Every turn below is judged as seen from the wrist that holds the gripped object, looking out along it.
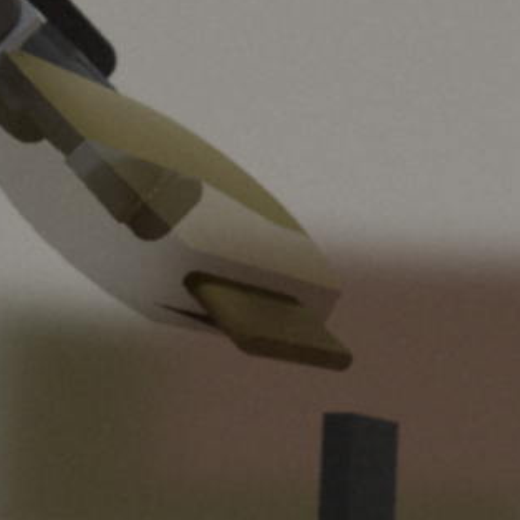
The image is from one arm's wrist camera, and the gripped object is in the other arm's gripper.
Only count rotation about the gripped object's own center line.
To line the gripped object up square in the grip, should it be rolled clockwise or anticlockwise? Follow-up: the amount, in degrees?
Anticlockwise, 22.3°
